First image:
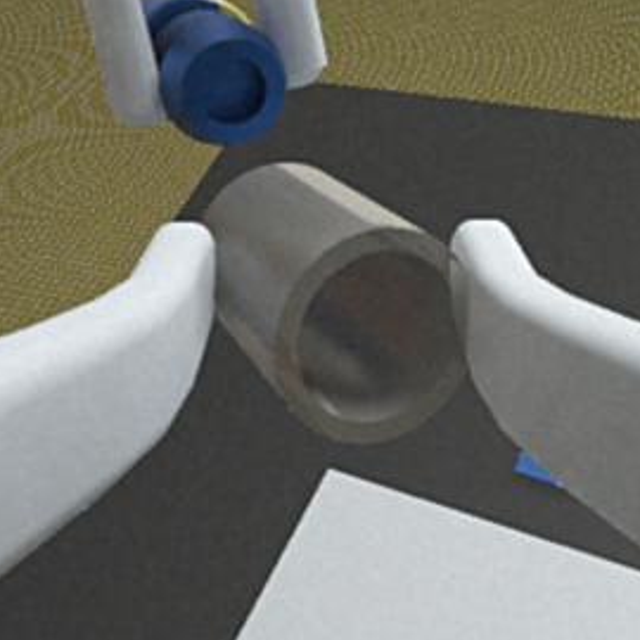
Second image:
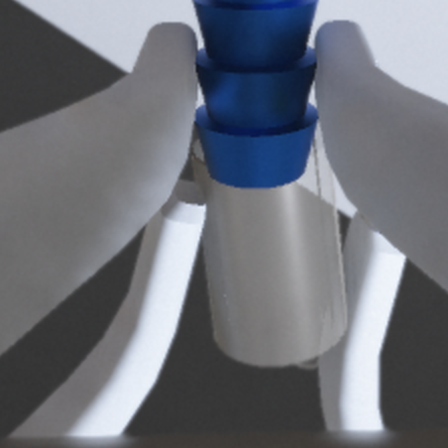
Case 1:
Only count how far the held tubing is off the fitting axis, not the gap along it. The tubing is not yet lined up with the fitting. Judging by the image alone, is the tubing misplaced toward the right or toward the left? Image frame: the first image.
Toward the right
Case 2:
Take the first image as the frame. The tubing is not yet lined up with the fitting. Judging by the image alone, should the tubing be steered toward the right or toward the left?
Toward the left
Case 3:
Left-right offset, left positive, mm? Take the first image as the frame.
-4.2 mm
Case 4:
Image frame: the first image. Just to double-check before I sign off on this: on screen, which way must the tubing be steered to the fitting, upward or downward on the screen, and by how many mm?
Upward, 17.9 mm
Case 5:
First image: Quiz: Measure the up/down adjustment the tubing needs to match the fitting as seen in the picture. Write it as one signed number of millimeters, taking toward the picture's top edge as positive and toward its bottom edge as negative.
+17.9 mm
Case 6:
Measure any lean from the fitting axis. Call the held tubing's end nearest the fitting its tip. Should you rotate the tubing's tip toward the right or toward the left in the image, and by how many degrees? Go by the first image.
Toward the right, 6°
